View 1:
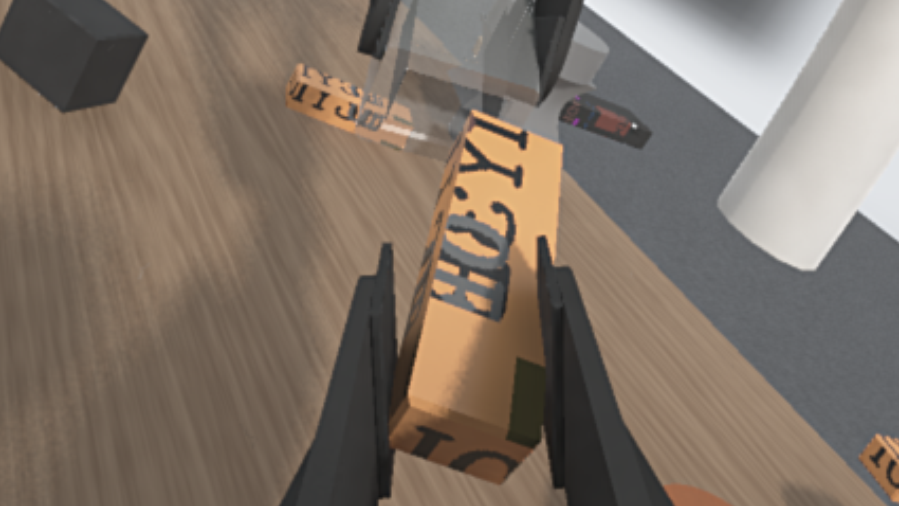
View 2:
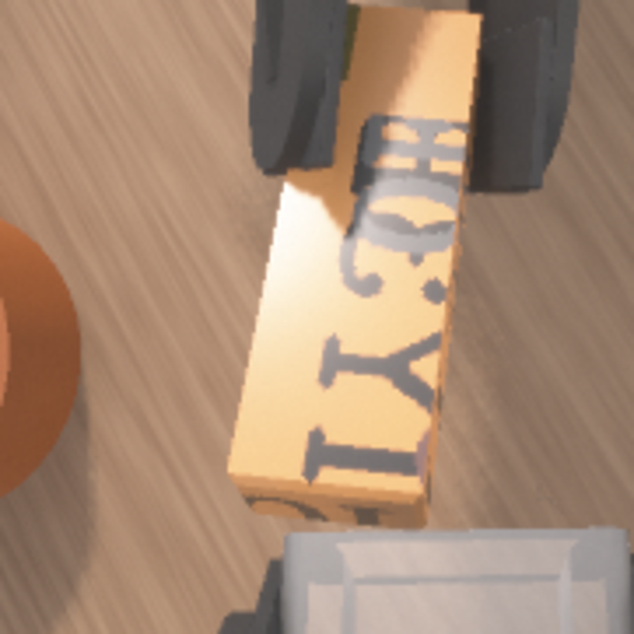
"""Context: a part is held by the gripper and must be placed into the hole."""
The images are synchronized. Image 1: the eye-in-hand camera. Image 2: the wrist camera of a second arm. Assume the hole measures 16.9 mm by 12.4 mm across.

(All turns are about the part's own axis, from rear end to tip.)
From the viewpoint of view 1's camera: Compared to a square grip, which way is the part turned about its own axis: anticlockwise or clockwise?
clockwise
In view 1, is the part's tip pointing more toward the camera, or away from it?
away
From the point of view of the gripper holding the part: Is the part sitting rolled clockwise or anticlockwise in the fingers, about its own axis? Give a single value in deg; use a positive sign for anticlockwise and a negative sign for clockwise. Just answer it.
-22
